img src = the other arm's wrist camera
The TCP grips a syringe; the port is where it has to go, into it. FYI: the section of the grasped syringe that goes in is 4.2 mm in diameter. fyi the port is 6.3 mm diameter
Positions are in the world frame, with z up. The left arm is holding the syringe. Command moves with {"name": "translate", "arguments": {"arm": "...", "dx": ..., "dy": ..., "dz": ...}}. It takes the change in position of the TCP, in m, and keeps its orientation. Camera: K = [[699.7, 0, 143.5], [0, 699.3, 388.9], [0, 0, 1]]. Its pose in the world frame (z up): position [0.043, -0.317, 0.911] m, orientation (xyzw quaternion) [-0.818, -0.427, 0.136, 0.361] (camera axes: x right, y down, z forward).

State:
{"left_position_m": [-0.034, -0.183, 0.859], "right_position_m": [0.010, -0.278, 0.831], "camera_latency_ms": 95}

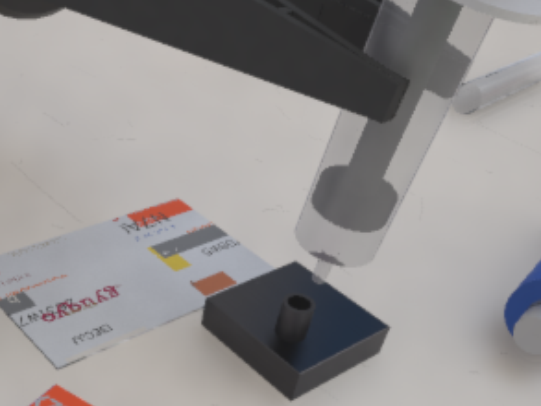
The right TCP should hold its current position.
{"name": "translate", "arguments": {"arm": "right", "dx": 0.000, "dy": 0.000, "dz": 0.000}}
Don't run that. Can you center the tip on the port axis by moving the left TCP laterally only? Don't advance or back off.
{"name": "translate", "arguments": {"arm": "left", "dx": -0.001, "dy": -0.003, "dz": 0.000}}
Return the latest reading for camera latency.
95 ms
